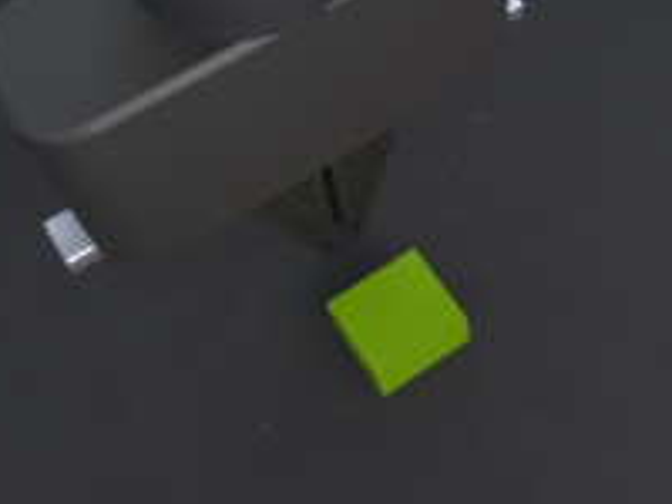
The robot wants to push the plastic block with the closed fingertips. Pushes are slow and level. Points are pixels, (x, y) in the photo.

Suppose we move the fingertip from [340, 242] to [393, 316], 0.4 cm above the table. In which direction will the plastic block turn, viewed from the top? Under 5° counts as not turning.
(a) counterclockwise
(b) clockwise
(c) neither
c
